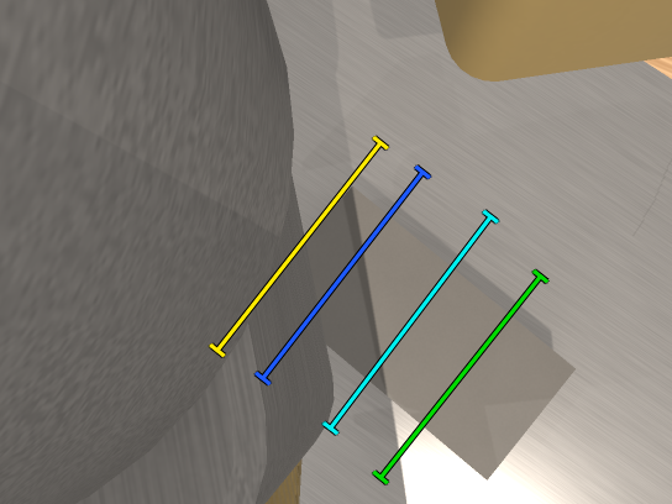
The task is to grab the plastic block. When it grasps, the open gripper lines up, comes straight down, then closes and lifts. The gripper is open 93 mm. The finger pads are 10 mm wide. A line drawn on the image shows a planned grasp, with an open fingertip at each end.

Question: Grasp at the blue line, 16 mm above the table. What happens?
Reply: It's held firmly, and lifts cleanly.
